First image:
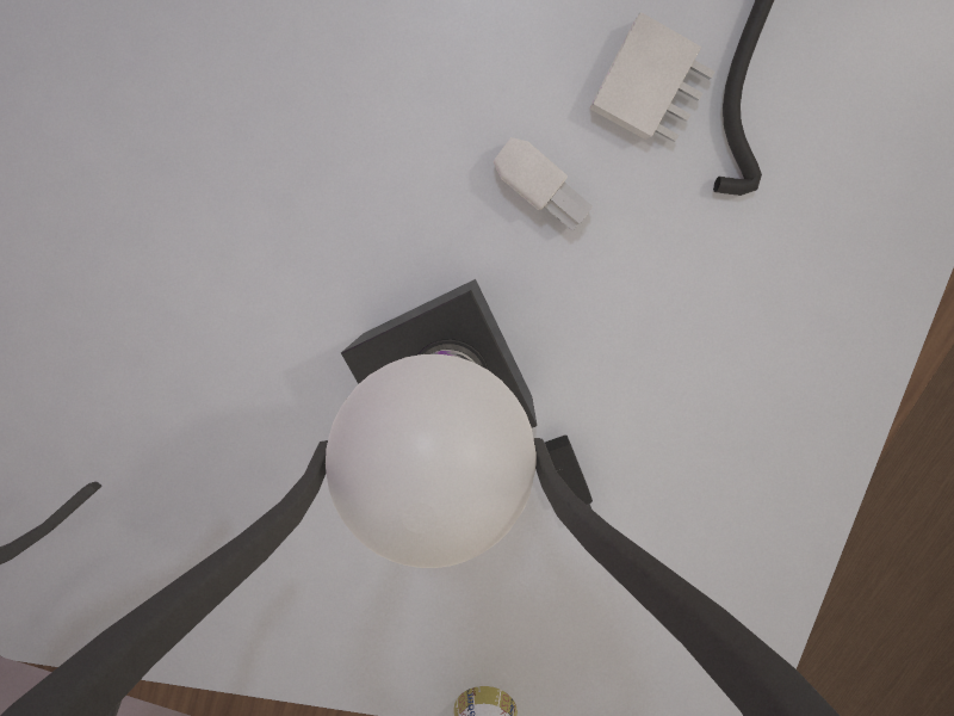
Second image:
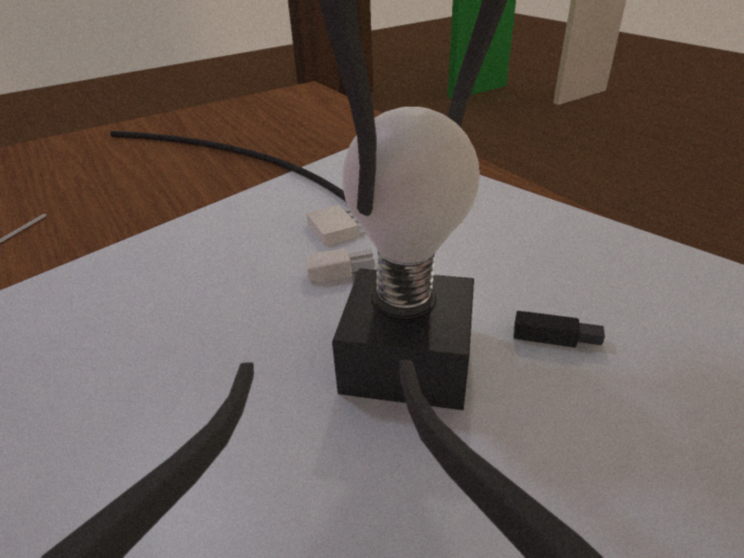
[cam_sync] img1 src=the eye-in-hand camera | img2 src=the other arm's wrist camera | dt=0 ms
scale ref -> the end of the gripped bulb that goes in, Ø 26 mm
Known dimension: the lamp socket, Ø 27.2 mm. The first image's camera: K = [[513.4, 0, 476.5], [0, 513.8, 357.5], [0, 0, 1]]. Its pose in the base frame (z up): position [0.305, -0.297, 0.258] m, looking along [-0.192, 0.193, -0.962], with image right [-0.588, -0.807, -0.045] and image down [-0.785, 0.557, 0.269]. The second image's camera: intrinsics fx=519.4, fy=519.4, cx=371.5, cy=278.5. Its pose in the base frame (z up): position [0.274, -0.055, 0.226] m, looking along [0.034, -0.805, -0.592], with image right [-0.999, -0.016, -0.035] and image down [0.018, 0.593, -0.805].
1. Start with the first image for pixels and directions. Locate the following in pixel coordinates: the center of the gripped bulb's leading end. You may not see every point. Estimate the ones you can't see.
[449, 380]

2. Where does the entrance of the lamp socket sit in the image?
[449, 379]

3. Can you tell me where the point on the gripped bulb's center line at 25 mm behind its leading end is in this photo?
[443, 407]

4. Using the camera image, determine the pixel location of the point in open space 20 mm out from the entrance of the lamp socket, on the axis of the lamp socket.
[443, 397]

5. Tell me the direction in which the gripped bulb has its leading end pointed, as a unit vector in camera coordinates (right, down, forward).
[0.02, -0.30, 0.95]

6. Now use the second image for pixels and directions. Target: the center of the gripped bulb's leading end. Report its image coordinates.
[403, 292]

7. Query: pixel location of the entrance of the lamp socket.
[403, 296]

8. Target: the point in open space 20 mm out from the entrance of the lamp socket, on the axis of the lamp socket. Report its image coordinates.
[404, 261]

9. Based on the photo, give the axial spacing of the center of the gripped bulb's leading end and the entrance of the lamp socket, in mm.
2.3 mm

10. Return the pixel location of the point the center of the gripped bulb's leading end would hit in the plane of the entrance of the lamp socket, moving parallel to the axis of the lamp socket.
[403, 296]

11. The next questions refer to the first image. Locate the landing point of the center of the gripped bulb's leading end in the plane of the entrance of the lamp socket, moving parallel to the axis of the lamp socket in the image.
[449, 378]

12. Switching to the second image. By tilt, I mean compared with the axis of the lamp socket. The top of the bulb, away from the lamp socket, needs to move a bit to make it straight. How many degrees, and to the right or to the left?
2° to the left

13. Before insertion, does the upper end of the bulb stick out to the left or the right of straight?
right

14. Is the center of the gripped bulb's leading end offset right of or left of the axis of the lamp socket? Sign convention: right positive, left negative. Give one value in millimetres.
0.0

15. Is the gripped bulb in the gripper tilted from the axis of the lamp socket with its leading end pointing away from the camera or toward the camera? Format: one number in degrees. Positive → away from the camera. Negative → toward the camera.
0

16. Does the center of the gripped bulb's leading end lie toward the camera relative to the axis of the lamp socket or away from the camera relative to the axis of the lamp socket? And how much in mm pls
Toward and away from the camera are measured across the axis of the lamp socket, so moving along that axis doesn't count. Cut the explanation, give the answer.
0.0 mm
